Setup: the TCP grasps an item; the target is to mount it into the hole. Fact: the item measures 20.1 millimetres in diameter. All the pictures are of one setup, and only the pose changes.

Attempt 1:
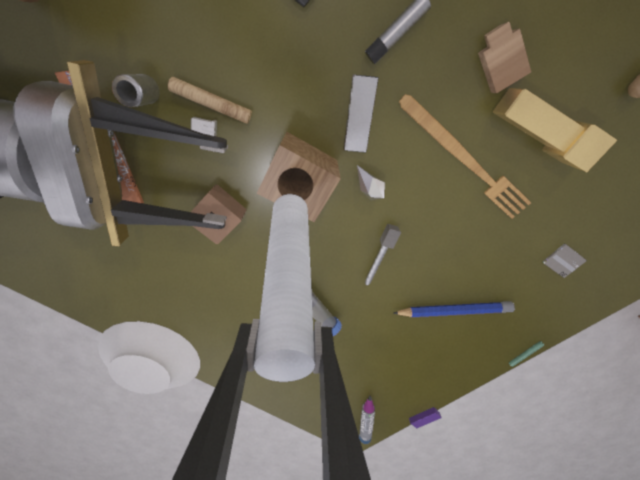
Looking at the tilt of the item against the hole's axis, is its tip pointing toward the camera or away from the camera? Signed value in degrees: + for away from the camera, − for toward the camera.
-8
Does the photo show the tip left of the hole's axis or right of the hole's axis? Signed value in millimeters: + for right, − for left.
0.0

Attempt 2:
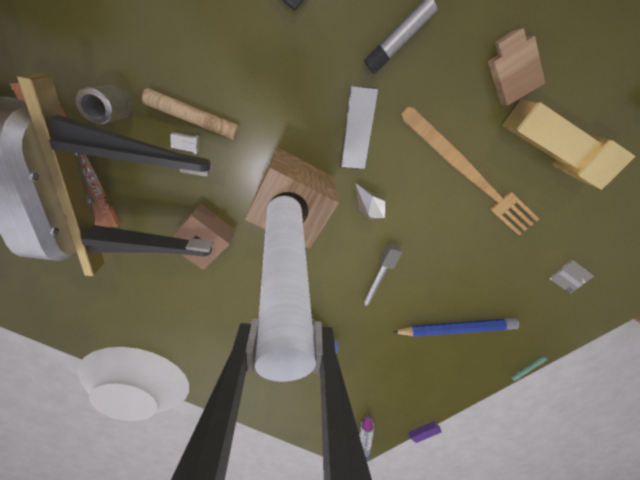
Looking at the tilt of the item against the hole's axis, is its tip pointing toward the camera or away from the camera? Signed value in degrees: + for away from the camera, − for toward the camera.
-6
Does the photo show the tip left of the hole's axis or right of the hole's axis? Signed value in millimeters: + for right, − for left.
-2.4

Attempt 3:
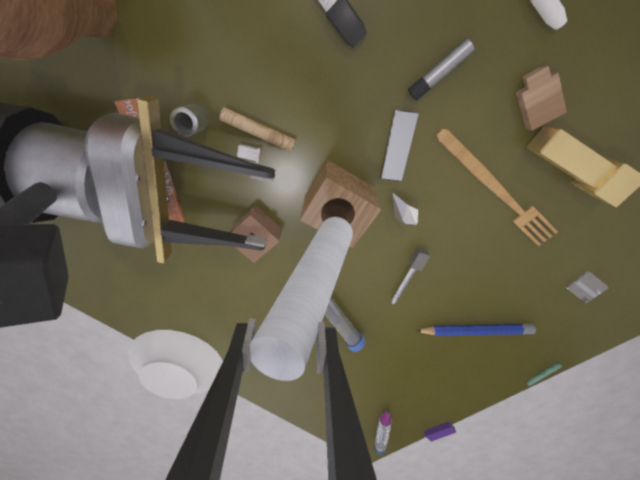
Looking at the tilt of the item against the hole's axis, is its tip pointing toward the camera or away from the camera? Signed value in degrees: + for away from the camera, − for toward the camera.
2
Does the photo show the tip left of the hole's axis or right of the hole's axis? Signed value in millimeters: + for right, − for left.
-1.6

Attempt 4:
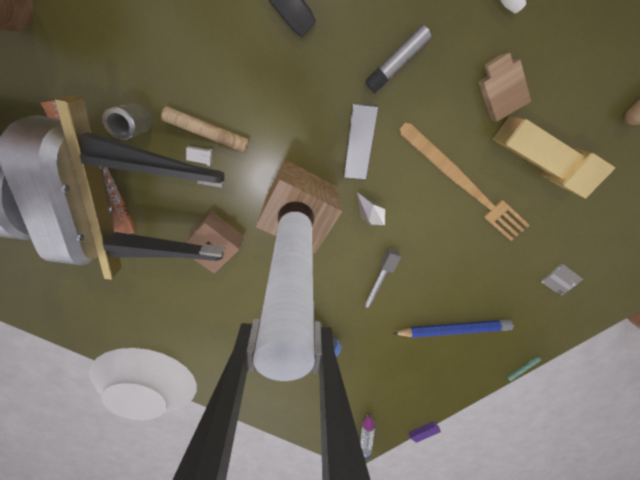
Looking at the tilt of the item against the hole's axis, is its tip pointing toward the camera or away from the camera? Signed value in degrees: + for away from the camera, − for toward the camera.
0
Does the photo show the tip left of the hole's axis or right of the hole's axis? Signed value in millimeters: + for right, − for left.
0.0

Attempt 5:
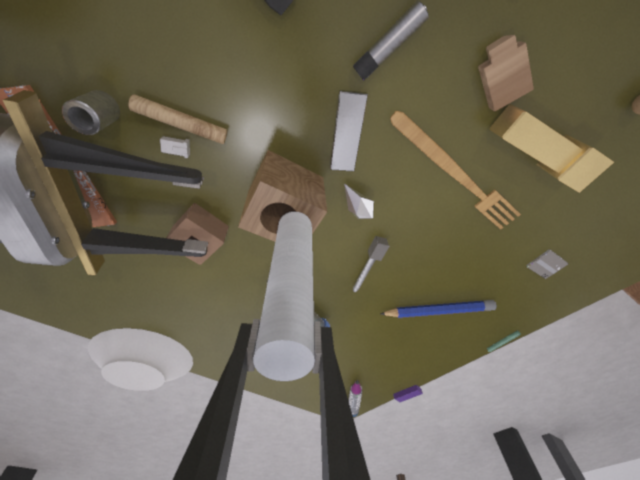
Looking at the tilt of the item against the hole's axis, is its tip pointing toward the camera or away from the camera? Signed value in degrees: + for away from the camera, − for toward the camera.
8
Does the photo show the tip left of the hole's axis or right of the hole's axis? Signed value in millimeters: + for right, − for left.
10.0
